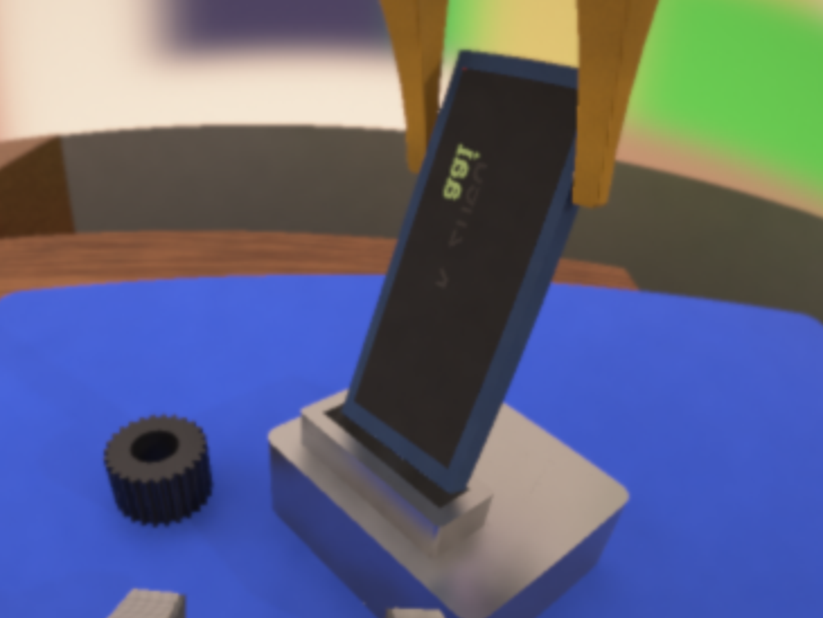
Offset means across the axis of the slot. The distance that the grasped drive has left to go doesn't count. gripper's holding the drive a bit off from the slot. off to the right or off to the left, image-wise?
to the right

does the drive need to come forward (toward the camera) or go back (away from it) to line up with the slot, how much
back, 2.5 mm

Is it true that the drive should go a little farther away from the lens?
Yes

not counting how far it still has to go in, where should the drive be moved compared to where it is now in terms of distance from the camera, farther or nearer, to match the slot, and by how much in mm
farther, 2.5 mm

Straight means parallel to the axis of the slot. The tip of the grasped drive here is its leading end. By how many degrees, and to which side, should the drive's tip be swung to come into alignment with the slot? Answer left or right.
12 degrees, right

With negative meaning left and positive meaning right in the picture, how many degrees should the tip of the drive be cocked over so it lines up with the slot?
12°

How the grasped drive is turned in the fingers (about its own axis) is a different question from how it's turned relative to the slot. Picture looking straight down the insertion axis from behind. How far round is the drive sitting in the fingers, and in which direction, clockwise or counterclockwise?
2° counterclockwise

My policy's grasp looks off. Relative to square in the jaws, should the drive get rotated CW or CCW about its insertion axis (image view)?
CW

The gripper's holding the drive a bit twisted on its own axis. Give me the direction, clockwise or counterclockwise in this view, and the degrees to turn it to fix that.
Clockwise, 2°

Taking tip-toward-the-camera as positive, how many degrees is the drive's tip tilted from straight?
17 degrees
